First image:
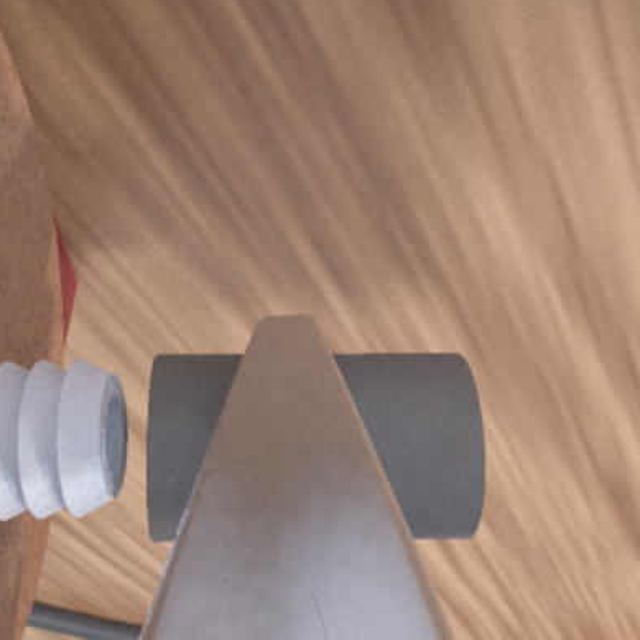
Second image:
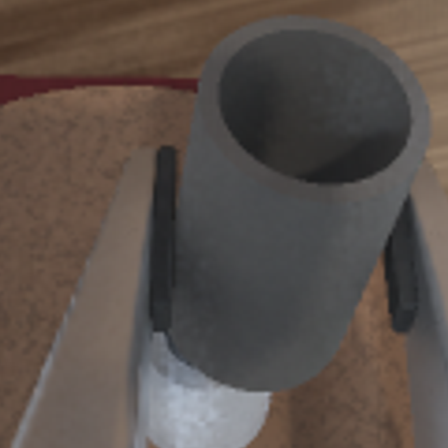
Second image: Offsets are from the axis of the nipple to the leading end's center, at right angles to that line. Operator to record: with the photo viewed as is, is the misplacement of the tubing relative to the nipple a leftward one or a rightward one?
Rightward
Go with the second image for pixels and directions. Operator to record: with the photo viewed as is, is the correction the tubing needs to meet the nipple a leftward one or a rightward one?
Leftward
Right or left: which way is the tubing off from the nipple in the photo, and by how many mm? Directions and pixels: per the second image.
Right, 5.6 mm
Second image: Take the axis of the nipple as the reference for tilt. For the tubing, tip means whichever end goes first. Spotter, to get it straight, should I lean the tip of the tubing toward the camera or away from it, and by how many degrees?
Away from the camera, 2°
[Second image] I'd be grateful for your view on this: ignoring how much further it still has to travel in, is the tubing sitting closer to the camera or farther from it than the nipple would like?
farther
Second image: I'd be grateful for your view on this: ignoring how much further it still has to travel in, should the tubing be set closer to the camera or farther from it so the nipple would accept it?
closer
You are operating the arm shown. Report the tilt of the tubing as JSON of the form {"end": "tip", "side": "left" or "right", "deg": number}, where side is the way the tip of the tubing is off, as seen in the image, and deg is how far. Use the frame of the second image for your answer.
{"end": "tip", "side": "left", "deg": 6}
